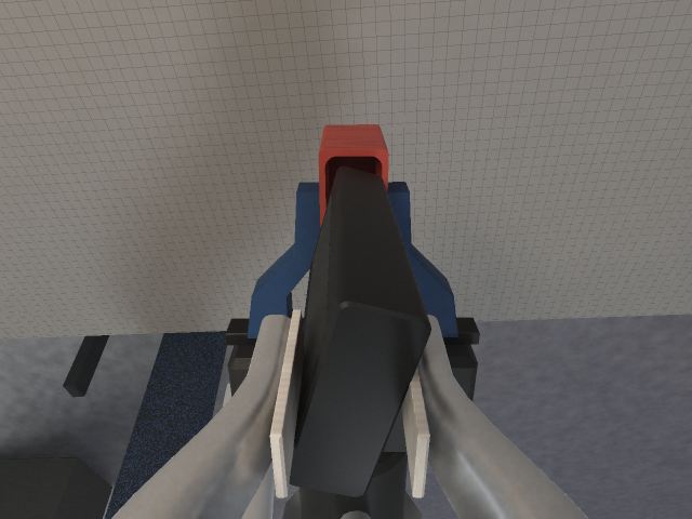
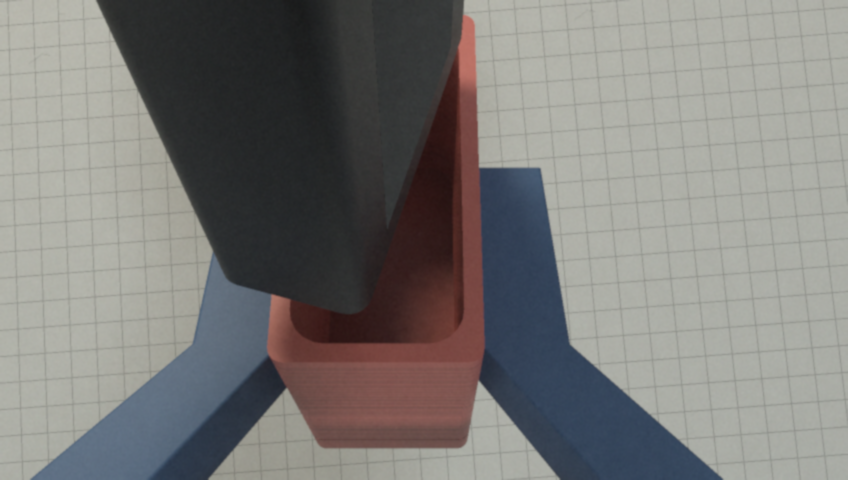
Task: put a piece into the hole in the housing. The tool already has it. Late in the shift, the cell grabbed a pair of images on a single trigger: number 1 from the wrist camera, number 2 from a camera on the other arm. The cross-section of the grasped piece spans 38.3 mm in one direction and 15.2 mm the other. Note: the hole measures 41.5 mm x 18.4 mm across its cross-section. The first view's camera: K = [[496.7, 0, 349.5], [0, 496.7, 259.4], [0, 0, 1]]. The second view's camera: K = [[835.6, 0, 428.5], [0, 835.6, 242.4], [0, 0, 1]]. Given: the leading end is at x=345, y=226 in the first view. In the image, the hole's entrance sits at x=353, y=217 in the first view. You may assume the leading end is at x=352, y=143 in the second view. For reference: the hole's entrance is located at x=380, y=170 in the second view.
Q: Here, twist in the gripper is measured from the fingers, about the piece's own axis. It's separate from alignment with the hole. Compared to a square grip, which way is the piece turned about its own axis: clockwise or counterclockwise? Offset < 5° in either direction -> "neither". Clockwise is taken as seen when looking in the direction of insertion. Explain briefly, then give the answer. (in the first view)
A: Across its leading end, its midline runs from x=324, y=221 to x=366, y=231
Square in the fingers, that would run from x=323, y=226 to x=366, y=226
So it's rolled about 16° clockwise
=> Clockwise
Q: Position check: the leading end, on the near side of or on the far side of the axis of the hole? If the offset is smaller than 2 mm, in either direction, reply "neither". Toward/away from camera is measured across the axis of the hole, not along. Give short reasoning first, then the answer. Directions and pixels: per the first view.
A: The first view: leading end at x=345, y=226, hole at x=353, y=217
The second view: leading end at x=352, y=143, hole at x=380, y=170
Let g be the gap along the axis, d the offset away from the first view's camera, and s the offset to the right in the first view
s ≈ -2.7 mm
In the first view it looks 2.9 mm out along the axis: 0.36 g + 0.93 d + 0.02 s = 2.9
In the second view it looks 3.1 mm out along the axis: 0.51 g - 0.85 d - 0.08 s = 3.1
Solving: g = 6.7 mm, d = 0.6 mm
=> neither
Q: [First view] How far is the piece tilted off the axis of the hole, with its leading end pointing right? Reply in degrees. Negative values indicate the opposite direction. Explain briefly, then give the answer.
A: Leading end at x=345, y=226
50 mm back along its center line: x=348, y=300
If it were straight, that would be at x=345, y=307
The difference has a component of 2.9 px right
At about 4.29 px/mm, that's 2.9 / 4.29 = 0.7 mm
Its tail end leans asin(0.7 / 50) = 1° that way, so its leading end points left
=> -1
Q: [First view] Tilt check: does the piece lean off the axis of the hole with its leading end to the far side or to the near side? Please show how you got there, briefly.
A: Leading end at x=345, y=226
50 mm back along its center line: x=348, y=300
If it were straight, that would be at x=345, y=307
The difference has a component of 7.1 px to the near side
At about 3.7 px/mm, that's 7.1 / 3.7 = 1.9 mm
Its tail end leans asin(1.9 / 50) = 2° that way, so its leading end points to the far side
=> Far side
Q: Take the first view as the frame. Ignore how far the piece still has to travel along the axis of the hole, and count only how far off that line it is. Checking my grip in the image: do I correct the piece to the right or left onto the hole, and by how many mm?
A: Right, 2.7 mm
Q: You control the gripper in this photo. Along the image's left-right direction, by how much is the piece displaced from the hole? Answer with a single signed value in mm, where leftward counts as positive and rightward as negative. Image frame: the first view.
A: +2.7 mm
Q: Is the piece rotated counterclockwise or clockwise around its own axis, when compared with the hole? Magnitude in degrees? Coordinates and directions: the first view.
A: 16° clockwise
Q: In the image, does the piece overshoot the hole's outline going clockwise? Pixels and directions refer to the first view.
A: Yes.
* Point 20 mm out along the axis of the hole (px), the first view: x=354, y=241
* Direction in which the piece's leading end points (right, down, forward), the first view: [-0.02, -0.40, 0.92]
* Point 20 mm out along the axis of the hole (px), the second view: x=369, y=59
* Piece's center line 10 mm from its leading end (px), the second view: x=344, y=83
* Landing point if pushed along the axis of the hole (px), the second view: x=356, y=175
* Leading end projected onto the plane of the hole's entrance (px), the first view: x=345, y=219
